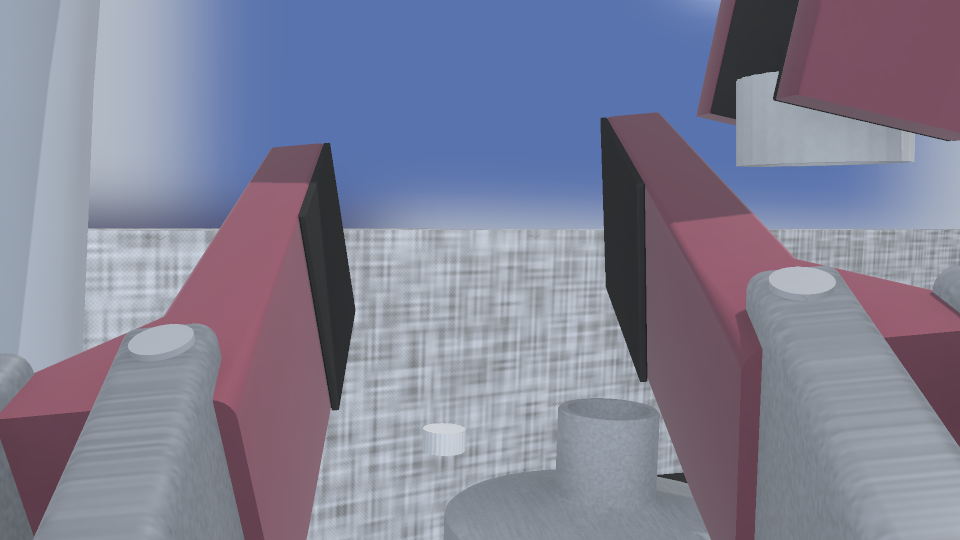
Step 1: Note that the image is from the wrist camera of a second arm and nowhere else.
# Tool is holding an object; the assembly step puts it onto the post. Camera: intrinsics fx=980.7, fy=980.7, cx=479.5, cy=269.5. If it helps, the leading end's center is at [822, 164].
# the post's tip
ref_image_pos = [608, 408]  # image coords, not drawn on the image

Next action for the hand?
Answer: Swing the object's top 3 degrees right, pivoting on its leading end. Shift the object 29.0 mm left and 17.9 mm to the far side. Then push it straight on.
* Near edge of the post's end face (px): [603, 420]
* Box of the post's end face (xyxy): [558, 397, 659, 420]
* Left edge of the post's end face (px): [558, 404]
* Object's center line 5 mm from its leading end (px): [823, 126]
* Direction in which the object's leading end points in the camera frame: [0.02, 1.00, 0.08]
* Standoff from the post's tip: 40.0 mm
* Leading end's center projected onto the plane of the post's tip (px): [805, 453]
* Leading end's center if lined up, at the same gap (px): [619, 162]
